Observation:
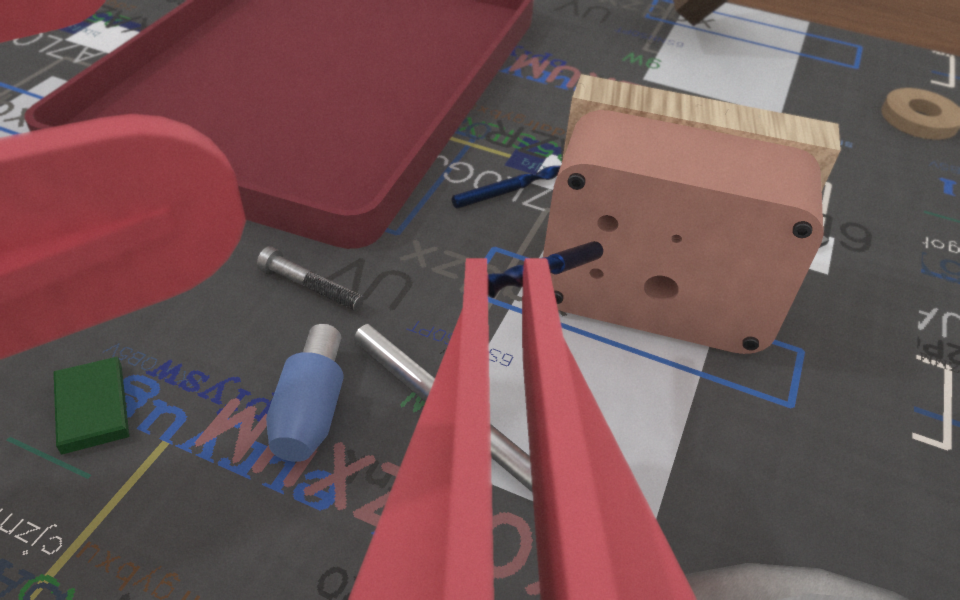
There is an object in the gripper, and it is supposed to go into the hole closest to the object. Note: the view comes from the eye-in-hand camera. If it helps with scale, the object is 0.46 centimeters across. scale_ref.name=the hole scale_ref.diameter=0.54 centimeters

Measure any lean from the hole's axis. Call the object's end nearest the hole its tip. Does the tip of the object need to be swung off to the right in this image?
No.

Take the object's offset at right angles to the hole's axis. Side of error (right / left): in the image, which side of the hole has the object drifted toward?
Left

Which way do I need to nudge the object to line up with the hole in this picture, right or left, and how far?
Right, 1.3 mm

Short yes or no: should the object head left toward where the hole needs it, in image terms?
No

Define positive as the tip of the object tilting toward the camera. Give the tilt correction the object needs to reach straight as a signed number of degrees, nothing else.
28
